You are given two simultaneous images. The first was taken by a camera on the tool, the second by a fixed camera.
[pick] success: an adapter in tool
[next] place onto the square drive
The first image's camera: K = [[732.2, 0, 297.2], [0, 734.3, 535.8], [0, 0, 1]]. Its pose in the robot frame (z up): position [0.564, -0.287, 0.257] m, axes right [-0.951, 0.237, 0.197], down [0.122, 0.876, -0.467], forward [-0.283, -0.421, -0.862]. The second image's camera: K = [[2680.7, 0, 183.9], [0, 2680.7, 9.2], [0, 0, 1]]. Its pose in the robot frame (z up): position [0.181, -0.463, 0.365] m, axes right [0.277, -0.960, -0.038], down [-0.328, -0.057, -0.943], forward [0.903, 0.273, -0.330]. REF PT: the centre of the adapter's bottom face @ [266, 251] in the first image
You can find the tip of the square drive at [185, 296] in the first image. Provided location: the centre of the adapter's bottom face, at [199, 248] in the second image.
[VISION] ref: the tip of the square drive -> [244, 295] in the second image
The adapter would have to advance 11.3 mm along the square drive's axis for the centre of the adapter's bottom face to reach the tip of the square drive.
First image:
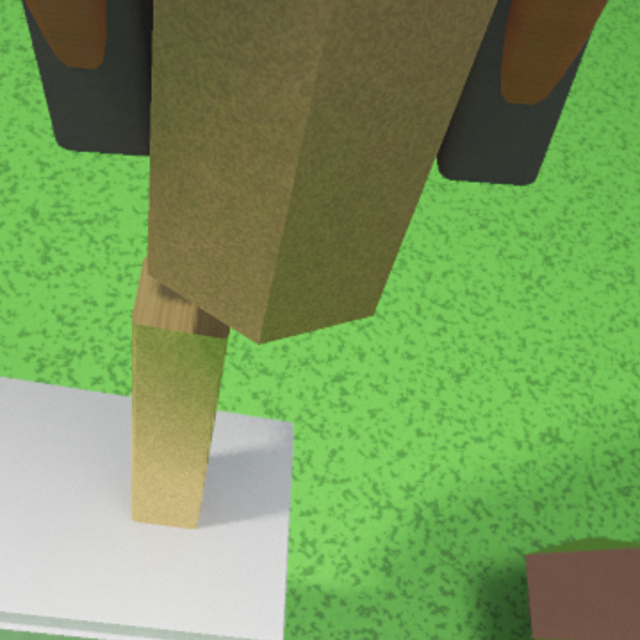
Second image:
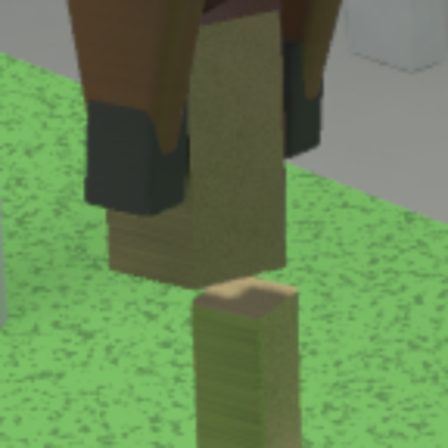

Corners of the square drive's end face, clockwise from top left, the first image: [144, 254], [236, 271], [228, 339], [130, 322]
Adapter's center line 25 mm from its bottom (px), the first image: [310, 32]
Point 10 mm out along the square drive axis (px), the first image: [191, 234]
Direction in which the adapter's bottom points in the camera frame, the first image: [-0.20, 0.47, 0.86]
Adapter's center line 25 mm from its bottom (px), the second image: [193, 95]
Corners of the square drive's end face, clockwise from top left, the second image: [188, 302], [231, 272], [300, 288], [258, 319]
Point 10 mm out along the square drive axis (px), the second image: [242, 236]
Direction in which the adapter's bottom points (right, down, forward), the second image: [0.04, 0.94, 0.33]
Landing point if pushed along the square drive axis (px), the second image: [202, 315]
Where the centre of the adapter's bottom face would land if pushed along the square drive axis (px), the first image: [253, 319]
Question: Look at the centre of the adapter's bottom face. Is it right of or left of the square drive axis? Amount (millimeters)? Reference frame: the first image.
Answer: Right, 9.3 mm
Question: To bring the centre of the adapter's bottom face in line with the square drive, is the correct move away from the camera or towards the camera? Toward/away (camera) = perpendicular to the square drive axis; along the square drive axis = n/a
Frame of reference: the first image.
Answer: Away
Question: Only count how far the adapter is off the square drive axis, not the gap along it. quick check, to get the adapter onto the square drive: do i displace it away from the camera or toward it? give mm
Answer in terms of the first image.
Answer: away from the camera, 1.9 mm
